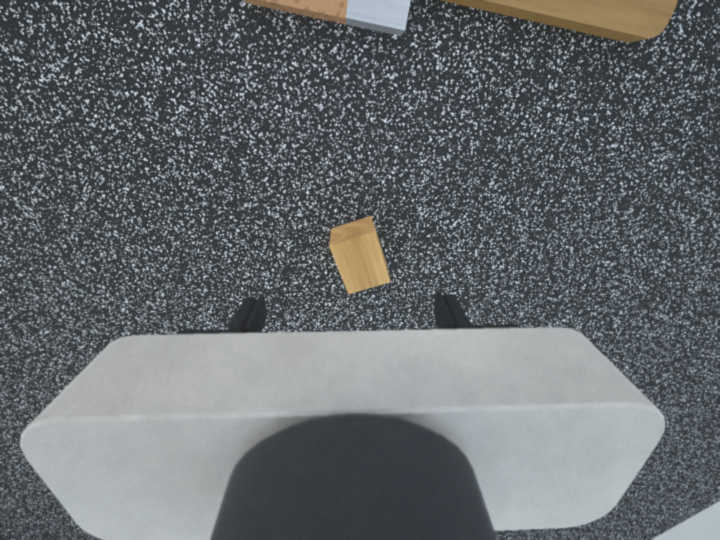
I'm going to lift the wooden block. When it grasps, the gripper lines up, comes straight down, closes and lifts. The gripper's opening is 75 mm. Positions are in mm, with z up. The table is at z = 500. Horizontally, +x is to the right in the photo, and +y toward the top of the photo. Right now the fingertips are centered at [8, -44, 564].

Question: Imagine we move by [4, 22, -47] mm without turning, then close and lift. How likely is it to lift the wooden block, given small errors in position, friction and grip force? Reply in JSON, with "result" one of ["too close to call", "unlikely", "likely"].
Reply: {"result": "unlikely"}
